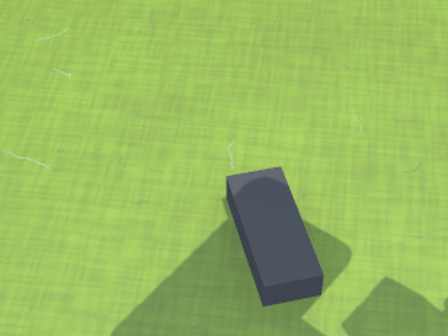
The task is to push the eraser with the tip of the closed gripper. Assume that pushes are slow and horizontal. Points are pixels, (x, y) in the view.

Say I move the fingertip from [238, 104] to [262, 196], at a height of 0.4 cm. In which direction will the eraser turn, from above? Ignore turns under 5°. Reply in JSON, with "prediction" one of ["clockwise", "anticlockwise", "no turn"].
{"prediction": "no turn"}
